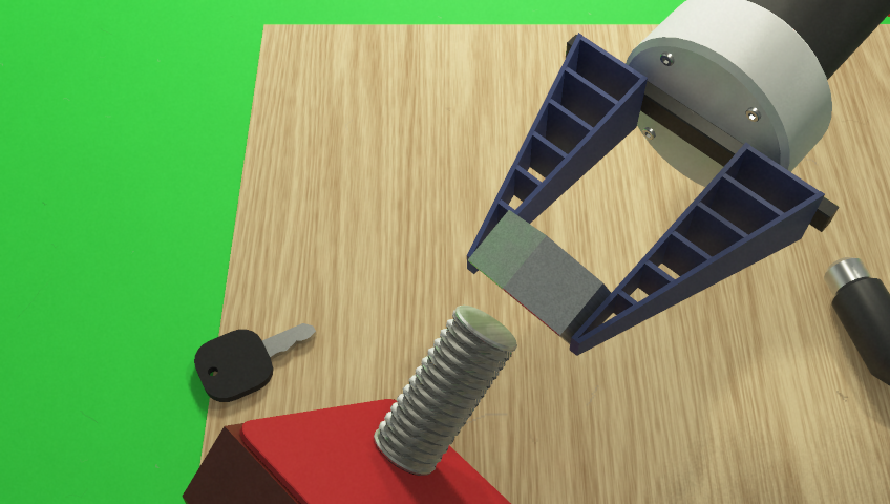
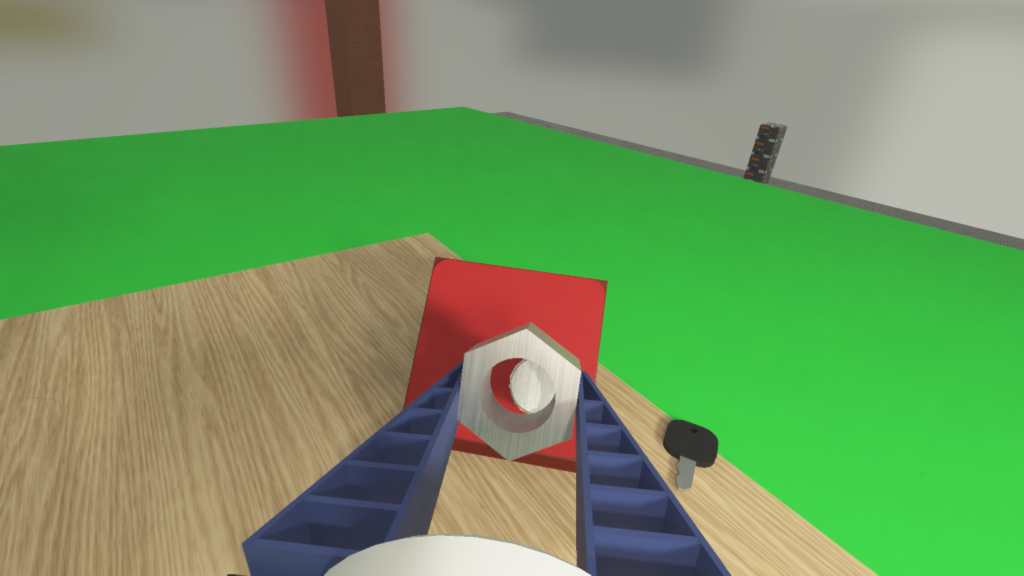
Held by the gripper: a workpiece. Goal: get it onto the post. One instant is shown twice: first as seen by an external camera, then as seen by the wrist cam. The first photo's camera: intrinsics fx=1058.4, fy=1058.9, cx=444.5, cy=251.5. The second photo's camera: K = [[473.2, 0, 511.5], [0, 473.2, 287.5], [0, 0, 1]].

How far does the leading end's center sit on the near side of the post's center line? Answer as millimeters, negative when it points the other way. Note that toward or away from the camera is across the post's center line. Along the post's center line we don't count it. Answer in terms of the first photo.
+2
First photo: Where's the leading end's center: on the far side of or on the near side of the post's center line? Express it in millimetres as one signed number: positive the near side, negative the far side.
+2
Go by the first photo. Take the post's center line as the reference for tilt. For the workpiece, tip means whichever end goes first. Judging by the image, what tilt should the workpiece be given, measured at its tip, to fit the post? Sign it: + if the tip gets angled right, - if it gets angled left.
6°
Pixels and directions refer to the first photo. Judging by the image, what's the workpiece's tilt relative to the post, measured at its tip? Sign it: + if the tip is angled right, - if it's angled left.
-6°
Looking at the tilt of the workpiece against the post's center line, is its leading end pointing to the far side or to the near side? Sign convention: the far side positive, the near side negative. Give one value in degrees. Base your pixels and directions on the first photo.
-15
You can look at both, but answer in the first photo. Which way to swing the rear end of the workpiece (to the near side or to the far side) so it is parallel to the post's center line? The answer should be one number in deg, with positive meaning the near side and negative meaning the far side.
+15
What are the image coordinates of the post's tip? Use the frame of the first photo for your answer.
(487,325)
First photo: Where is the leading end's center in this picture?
(521,305)
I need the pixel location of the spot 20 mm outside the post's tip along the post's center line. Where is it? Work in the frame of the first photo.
(521,275)
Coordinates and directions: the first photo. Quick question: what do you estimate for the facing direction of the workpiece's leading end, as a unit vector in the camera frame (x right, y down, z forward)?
[-0.64, 0.77, 0.00]
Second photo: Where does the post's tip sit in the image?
(538,385)
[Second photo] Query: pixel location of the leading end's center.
(523,381)
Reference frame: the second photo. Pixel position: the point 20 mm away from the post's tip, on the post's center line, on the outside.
(537,382)
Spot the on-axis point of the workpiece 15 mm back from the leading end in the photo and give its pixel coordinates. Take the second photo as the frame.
(519,391)
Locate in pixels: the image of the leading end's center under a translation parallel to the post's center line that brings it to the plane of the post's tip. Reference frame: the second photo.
(524,382)
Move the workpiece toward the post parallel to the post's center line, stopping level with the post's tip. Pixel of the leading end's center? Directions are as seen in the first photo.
(500,336)
